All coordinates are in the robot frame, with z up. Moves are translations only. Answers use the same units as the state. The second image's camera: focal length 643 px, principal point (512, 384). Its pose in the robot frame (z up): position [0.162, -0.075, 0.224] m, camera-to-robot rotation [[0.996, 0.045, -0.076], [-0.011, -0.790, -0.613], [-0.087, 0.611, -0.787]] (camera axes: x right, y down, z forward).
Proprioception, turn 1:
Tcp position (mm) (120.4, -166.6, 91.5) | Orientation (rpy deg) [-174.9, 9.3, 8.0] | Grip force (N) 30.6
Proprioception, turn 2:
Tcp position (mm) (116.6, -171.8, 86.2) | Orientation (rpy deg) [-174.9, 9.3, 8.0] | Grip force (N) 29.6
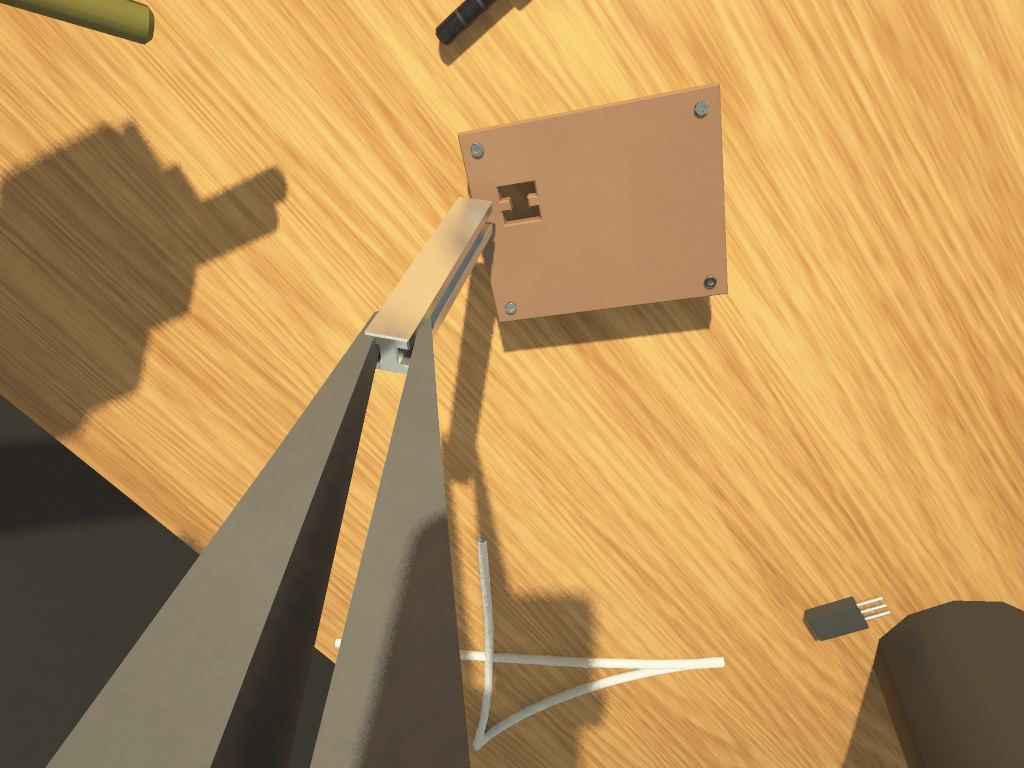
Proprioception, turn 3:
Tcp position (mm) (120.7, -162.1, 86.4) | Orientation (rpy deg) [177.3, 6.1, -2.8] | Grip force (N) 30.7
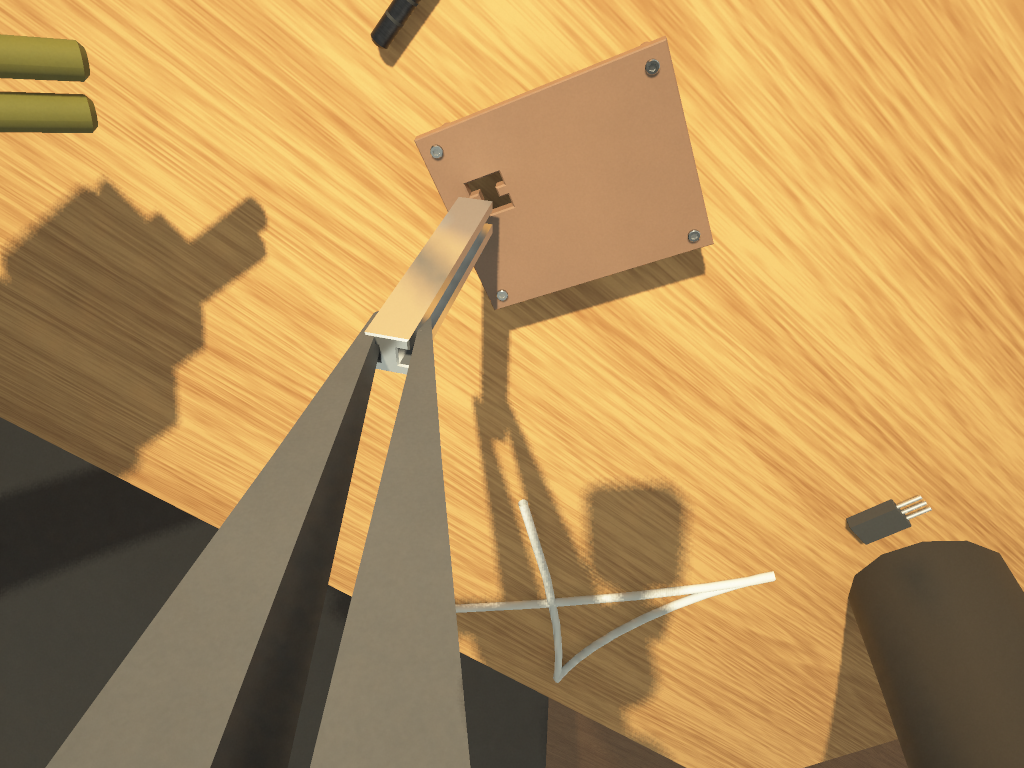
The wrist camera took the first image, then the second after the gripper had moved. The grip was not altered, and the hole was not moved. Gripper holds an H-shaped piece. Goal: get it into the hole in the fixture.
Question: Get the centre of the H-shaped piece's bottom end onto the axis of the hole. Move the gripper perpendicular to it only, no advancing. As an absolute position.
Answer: (124.1, -158.7, 86.4)
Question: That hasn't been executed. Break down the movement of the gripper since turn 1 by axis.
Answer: (0.3, 4.5, -5.1)
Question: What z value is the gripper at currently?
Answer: 86.4
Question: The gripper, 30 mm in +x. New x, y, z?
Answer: (150.7, -162.1, 86.4)
